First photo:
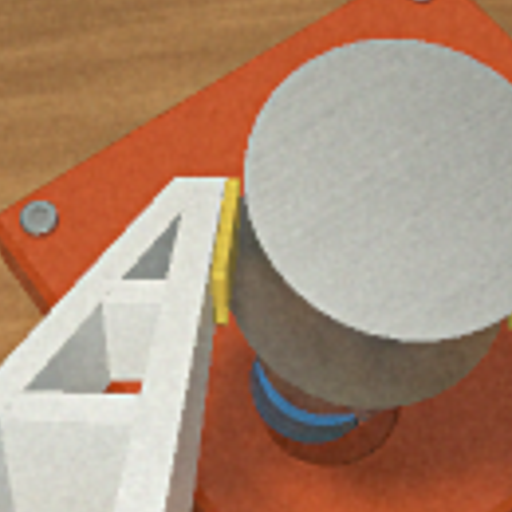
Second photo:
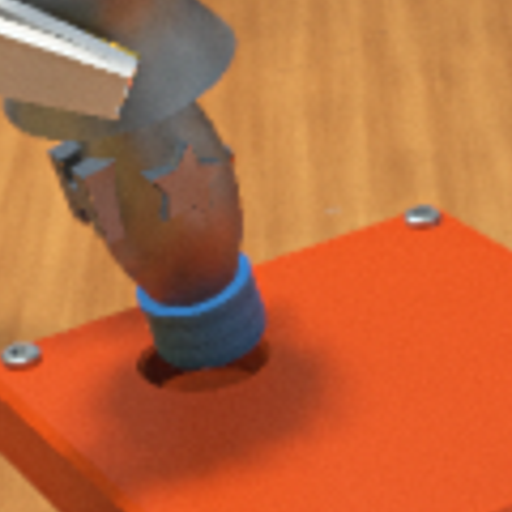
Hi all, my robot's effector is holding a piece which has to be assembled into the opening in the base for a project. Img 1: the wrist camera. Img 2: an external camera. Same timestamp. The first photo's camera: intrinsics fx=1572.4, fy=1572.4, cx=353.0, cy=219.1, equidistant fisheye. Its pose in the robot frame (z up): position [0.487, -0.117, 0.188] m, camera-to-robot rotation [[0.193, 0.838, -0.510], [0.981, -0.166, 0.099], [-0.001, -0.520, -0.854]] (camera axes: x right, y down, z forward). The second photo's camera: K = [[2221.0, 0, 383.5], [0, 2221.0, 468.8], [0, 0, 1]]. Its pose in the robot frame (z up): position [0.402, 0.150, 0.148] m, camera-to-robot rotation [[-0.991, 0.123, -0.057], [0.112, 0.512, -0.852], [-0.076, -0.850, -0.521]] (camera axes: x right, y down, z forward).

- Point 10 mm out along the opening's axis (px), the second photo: (194, 289)
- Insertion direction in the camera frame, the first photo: [0.00, 0.52, 0.85]
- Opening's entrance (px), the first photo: (329, 401)
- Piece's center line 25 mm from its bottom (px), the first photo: (343, 318)
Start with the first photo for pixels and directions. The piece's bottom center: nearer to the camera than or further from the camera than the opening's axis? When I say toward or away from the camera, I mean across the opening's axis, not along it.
Further
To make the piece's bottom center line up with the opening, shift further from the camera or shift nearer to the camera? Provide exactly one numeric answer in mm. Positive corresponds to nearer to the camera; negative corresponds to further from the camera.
+1.2
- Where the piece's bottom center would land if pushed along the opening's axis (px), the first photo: (310, 393)
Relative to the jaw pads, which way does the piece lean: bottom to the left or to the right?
Left
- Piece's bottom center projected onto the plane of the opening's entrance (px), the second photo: (214, 349)
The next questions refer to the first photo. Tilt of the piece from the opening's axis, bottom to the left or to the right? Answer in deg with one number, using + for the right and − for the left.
-9.2
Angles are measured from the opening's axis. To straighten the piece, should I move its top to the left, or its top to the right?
Top to the left
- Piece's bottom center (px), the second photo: (212, 334)
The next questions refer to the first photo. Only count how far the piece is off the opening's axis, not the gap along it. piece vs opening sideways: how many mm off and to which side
2.3 mm, left
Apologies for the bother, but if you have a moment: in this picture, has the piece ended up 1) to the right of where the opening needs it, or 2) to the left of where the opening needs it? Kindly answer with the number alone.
2
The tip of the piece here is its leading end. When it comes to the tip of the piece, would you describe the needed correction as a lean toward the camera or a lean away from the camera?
Toward
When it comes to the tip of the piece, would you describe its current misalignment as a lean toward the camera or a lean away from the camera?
Away
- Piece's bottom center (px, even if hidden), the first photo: (310, 385)
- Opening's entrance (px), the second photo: (204, 358)
